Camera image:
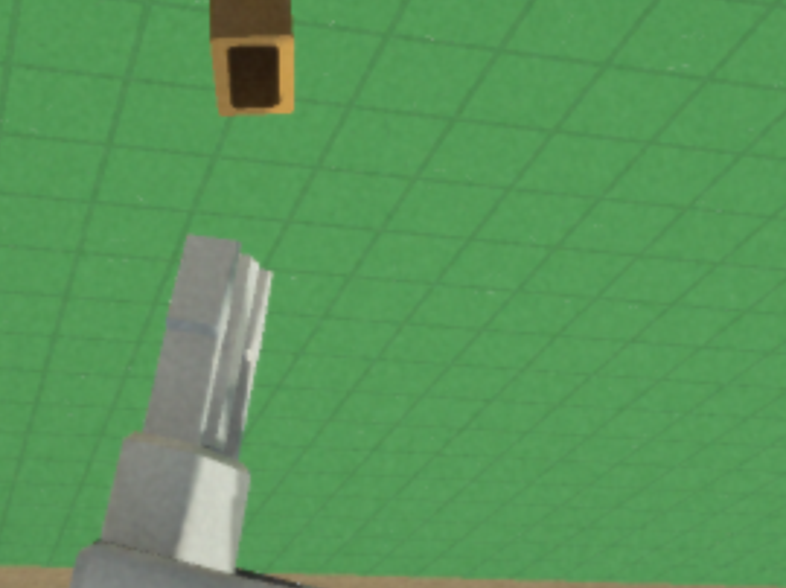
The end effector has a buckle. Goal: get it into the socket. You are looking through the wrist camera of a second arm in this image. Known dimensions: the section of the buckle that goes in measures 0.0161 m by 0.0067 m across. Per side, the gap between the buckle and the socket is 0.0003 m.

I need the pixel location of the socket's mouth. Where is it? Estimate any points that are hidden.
(254, 77)
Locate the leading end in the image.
(231, 254)
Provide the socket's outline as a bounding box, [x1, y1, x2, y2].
[225, 43, 280, 109]
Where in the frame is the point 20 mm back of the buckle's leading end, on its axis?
(195, 430)
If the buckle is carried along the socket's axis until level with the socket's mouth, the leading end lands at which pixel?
(227, 78)
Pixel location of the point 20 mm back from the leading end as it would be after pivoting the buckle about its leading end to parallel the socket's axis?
(234, 429)
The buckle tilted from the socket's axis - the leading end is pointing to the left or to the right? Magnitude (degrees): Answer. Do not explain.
13 degrees right
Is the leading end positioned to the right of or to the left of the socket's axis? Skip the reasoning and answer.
left
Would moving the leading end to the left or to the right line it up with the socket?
right
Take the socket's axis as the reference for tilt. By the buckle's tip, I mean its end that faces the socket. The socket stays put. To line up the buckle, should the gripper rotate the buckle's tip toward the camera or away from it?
Rotate the tip 9° away from the camera.
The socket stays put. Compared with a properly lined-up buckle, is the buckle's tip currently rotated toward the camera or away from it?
The tip is rotated 9° toward the camera.
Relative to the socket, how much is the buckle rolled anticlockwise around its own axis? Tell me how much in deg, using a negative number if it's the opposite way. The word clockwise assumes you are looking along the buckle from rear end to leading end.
+15
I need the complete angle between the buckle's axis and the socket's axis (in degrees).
16
